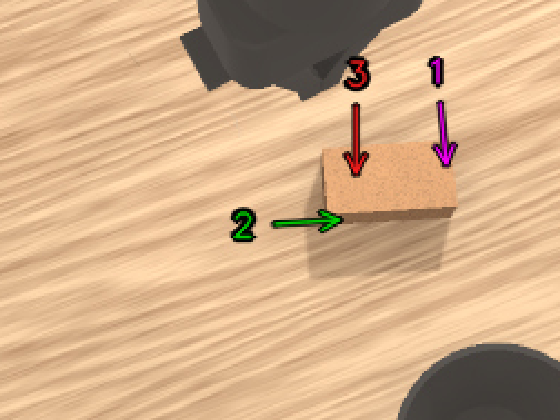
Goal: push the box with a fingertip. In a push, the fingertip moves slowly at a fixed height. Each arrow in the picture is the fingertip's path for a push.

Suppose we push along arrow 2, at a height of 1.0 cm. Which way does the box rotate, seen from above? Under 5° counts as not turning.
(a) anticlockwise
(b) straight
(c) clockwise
a
